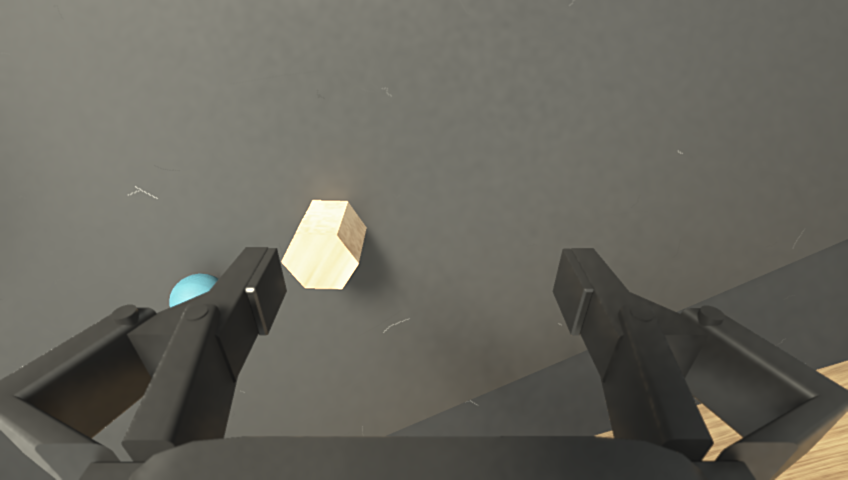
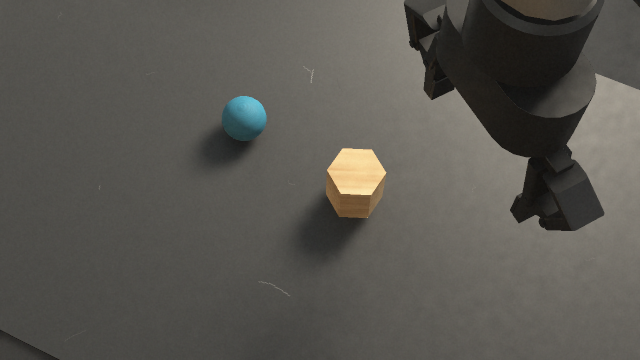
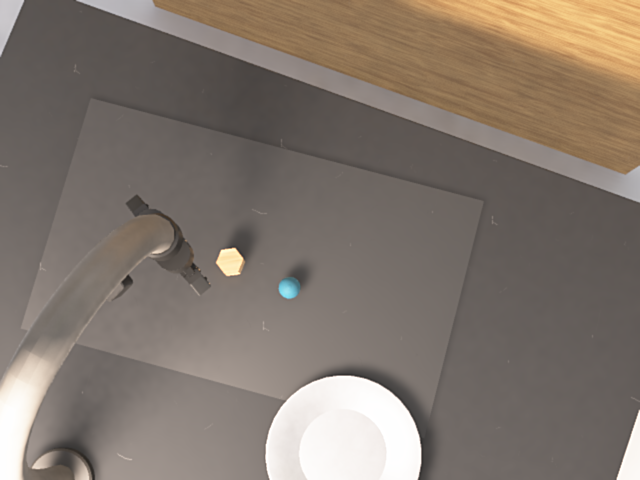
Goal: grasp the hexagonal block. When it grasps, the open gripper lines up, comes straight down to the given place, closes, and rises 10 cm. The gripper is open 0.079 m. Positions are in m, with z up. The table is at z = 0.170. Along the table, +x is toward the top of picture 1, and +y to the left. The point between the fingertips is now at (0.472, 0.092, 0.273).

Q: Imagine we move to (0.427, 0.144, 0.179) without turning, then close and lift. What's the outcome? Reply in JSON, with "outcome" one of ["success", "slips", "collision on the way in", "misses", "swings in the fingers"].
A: {"outcome": "success"}

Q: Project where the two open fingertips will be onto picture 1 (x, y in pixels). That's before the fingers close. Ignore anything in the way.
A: (252, 232) and (397, 233)

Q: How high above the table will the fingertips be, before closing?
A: 0.009 m

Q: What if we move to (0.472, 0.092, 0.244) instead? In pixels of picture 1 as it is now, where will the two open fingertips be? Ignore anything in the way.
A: (306, 220) and (533, 220)

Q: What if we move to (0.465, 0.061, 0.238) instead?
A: (395, 228) and (607, 229)

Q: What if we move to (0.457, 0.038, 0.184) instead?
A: (449, 186) and (608, 186)

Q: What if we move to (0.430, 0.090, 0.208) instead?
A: (341, 258) and (505, 259)

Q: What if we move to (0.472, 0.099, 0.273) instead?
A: (257, 269) and (531, 270)

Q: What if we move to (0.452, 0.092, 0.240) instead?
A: (318, 260) and (522, 261)

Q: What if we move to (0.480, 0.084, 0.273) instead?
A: (305, 248) and (589, 249)

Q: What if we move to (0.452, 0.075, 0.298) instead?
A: (331, 389) and (632, 389)
